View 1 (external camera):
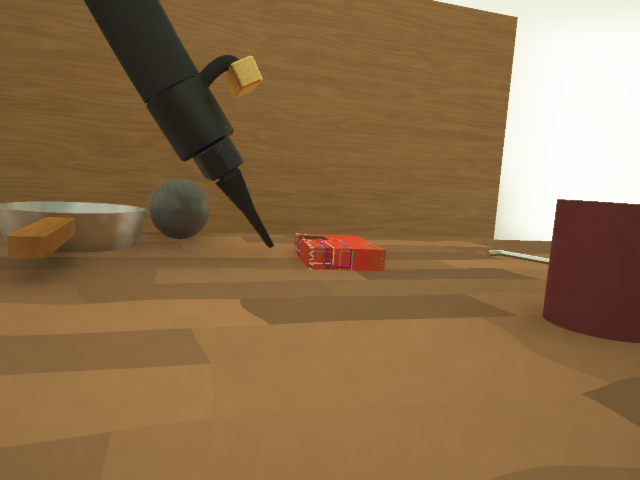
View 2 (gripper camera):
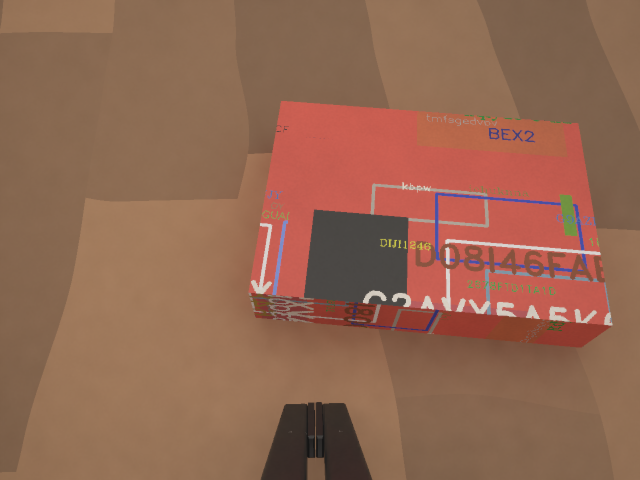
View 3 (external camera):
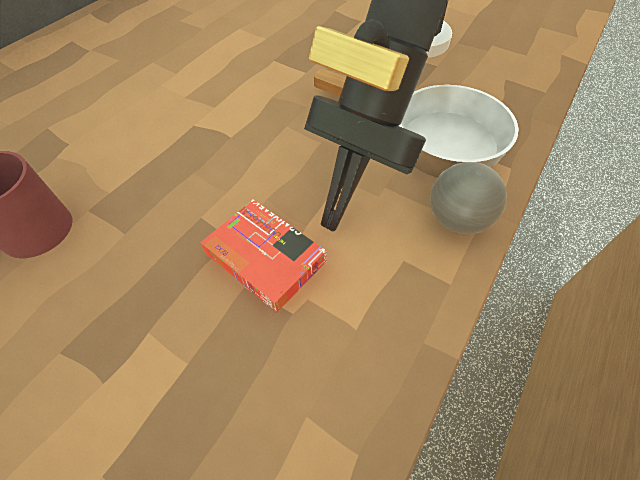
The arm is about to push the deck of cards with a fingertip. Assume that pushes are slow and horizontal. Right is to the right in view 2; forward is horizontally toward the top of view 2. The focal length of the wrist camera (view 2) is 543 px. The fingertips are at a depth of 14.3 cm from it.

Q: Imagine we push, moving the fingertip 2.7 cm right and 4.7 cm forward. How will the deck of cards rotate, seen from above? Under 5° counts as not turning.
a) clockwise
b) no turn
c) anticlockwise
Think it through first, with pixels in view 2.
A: The push goes from (315, 411) to (403, 251).
In view 2, it goes mostly up.
The center of mass is at (422, 217).
The push's line passes through the center of mass.
Pushing up, through the center of mass, slides it with almost no turn.
Answer: b

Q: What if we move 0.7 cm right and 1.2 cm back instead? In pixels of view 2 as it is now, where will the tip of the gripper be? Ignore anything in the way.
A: (342, 461)
